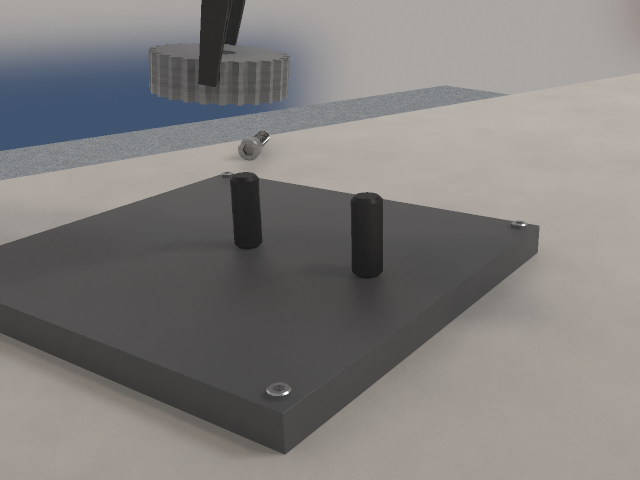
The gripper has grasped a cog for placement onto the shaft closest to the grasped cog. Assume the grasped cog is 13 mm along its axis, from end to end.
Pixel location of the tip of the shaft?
(244, 174)

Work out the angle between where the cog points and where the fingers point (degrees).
7 degrees

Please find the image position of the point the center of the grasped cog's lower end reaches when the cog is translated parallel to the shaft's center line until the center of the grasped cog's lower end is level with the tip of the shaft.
(225, 175)

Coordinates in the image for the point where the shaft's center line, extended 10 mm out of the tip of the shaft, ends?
(242, 145)

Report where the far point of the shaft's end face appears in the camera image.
(243, 172)

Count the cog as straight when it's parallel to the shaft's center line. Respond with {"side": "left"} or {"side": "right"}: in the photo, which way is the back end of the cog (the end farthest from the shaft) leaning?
{"side": "right"}

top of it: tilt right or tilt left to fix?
left

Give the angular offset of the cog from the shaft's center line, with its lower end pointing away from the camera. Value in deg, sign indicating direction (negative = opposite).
2

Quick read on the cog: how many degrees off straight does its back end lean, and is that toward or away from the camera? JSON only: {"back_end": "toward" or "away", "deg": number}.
{"back_end": "toward", "deg": 2}

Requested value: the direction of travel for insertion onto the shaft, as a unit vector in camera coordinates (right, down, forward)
[0.03, 0.94, 0.34]

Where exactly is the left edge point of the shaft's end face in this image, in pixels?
(233, 175)

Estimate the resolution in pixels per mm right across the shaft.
3.0

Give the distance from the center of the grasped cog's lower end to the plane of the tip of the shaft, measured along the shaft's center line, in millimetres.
27.6 mm

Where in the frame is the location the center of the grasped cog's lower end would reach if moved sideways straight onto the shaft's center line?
(238, 91)

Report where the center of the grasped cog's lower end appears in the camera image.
(219, 92)

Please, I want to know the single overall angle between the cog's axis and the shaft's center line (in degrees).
5 degrees
